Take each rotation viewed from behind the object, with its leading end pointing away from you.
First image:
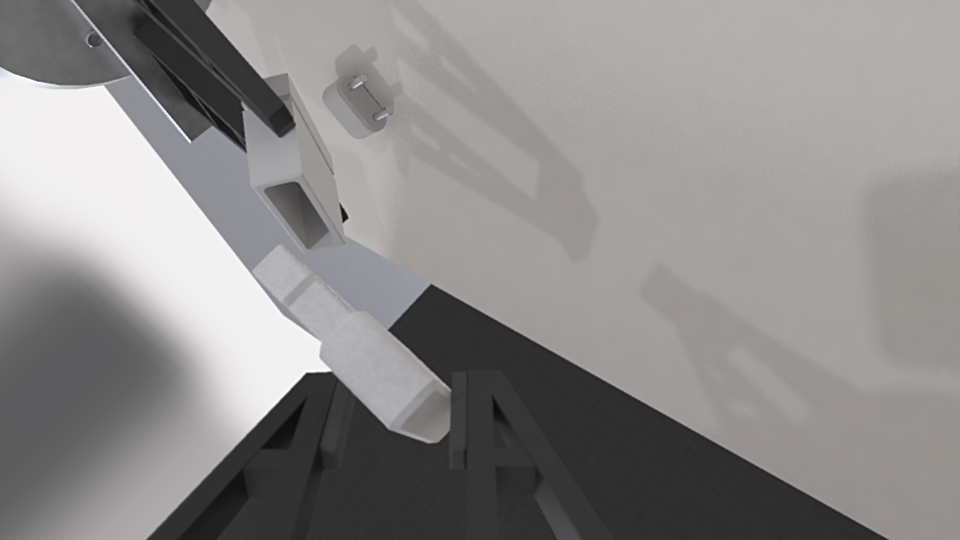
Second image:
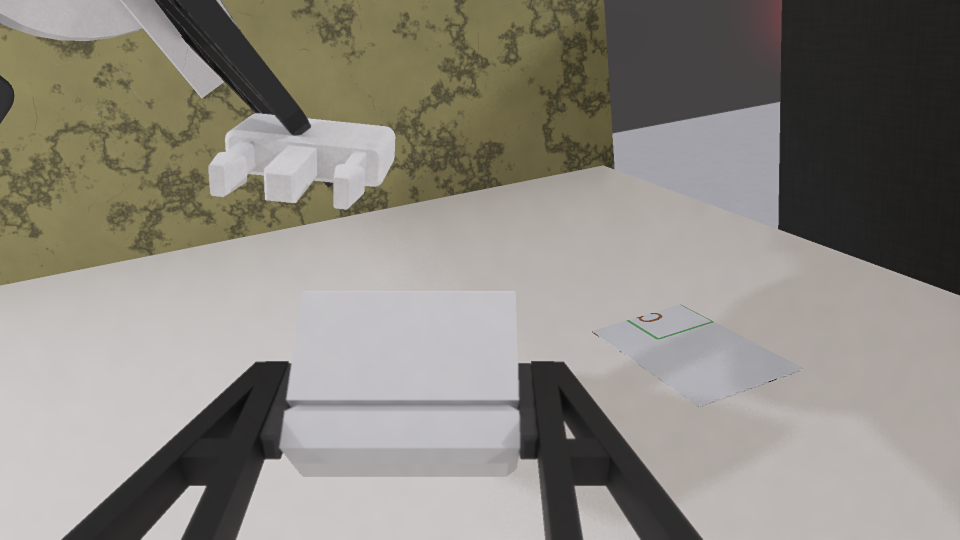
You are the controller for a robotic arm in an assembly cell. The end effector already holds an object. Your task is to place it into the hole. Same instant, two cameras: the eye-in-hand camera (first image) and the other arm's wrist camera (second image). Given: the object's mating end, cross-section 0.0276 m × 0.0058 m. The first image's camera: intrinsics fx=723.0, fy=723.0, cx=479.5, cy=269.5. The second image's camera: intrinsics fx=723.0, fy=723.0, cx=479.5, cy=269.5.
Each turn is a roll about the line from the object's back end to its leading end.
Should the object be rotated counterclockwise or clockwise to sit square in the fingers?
Clockwise
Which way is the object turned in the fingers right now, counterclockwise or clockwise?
Counterclockwise
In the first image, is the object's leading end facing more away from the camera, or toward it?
Away
